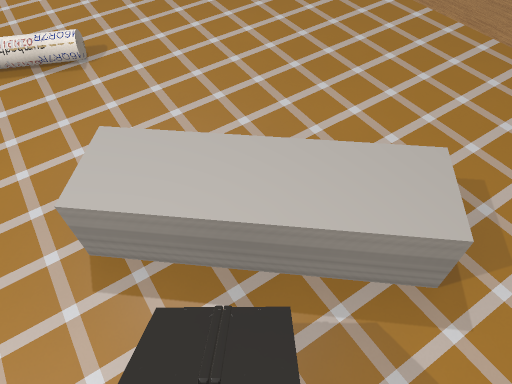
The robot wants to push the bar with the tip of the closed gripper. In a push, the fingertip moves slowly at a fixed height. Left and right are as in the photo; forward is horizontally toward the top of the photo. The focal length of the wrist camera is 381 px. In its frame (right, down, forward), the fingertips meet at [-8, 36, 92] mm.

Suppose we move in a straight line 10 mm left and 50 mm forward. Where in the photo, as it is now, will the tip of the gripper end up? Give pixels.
[202, 183]

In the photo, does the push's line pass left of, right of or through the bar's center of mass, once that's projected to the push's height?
Left of it

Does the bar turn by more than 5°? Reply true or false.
true
